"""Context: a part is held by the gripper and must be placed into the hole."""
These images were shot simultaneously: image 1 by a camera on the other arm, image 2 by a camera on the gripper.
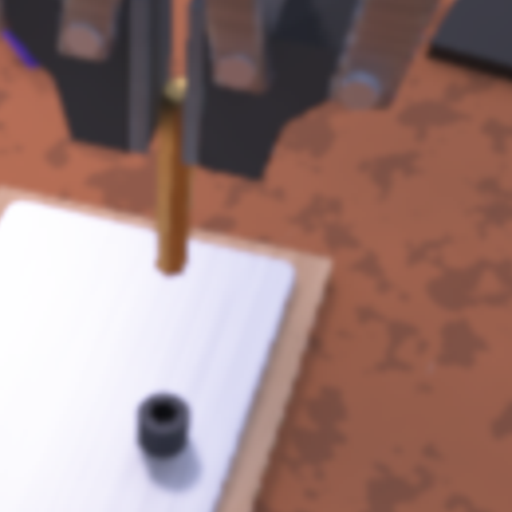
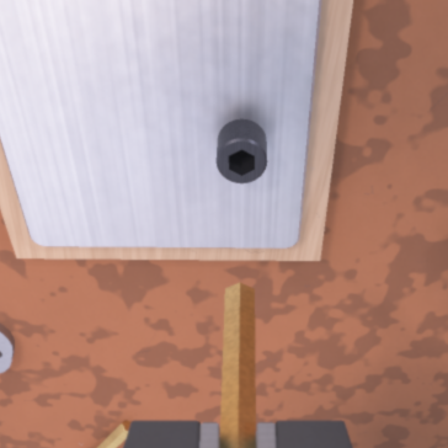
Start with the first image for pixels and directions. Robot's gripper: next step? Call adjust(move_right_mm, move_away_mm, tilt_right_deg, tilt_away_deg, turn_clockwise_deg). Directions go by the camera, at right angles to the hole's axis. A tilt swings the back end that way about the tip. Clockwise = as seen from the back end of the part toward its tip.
adjust(0.0, 0.0, 0, 0, 0)
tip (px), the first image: (171, 267)
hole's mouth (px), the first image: (163, 412)
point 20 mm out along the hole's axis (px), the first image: (167, 342)
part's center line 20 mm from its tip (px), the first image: (176, 171)
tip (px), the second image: (239, 293)
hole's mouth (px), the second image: (241, 162)
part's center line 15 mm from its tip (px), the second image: (239, 362)
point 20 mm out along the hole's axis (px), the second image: (240, 224)
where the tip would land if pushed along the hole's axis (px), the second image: (241, 162)
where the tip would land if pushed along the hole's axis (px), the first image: (163, 412)
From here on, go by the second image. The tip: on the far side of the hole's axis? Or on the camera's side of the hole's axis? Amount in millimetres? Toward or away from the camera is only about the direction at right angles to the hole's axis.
0.0 mm
